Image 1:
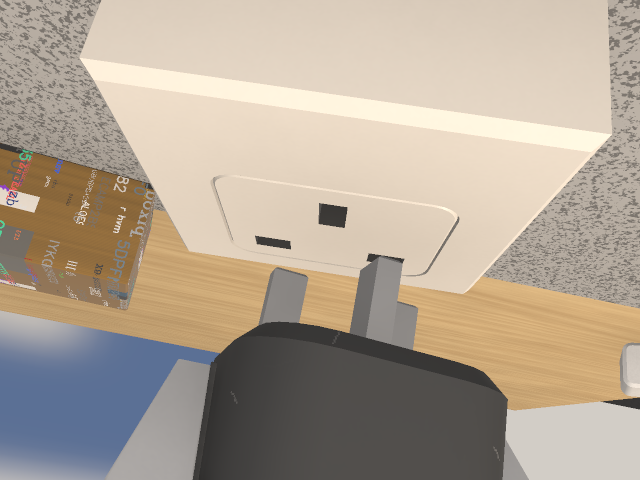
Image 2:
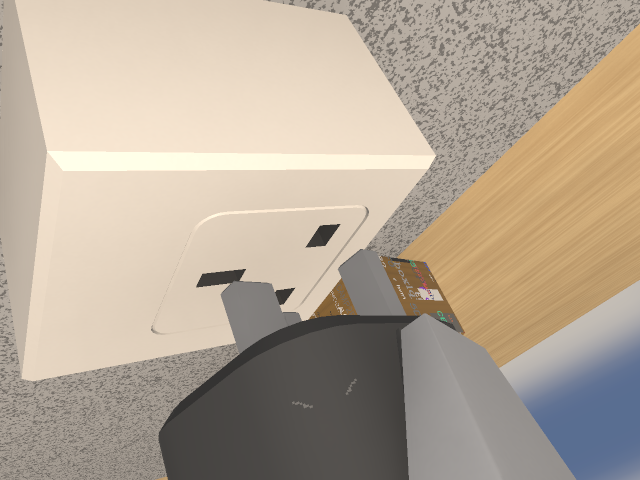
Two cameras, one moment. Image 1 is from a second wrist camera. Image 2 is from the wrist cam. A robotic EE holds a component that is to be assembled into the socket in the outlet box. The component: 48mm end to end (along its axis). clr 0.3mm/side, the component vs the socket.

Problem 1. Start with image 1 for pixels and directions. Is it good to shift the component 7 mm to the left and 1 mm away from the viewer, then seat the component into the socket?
Not yet. Turn the component 16 degrees anticlockwise, as seen from its tail end. Then make that move, and slide it straight in.
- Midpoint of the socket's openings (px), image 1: [330, 232]
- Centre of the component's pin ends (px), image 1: [364, 276]
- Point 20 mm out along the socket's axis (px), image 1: [312, 343]
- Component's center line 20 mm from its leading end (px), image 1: [344, 393]
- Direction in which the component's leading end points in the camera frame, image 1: [0.19, -0.91, 0.37]
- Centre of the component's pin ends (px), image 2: [278, 288]
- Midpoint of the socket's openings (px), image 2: [257, 273]
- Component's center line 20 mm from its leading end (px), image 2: [319, 395]
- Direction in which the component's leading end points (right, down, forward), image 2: [-0.35, -0.82, 0.45]
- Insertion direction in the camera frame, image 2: [-0.38, -0.80, 0.46]
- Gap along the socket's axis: 7 mm
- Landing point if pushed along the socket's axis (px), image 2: [264, 253]
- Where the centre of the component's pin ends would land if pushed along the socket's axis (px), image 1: [369, 236]
